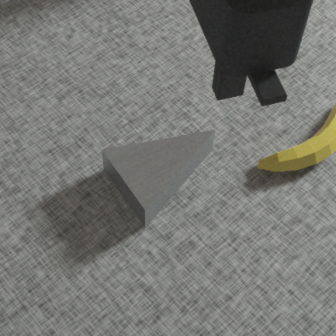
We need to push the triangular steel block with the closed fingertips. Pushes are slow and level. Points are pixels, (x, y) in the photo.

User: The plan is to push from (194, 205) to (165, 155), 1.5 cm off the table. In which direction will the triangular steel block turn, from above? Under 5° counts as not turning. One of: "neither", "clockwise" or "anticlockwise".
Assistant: anticlockwise
